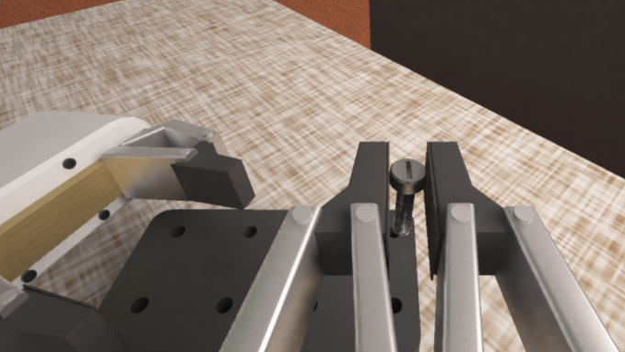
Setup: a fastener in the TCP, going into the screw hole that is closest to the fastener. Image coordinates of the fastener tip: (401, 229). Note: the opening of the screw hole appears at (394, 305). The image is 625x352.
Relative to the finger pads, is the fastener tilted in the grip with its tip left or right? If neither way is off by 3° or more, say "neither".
left
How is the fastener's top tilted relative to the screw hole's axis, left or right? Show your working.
Tip at (401, 229)
20 mm back along its center line: (406, 186)
If it were straight, that would be at (402, 189)
The difference has a component of 4.0 px right
At about 3.25 px/mm, that's 4.0 / 3.25 = 1.2 mm
Its top leans asin(1.2 / 20) = 3° that way, so its tip points left
Final answer: right
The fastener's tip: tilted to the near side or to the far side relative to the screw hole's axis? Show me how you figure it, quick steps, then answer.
If it were straight, the fastener would be seen about 35° from end-on
It's seen about 39° from end-on
Its top leans 39 - 35 = 4° to the far side, so its tip points to the near side
Final answer: near side
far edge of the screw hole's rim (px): (394, 297)
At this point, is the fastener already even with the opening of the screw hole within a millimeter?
no
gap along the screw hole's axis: 54.7 mm
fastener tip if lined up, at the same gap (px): (395, 227)
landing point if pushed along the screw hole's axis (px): (399, 306)
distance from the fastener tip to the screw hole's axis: 2.1 mm
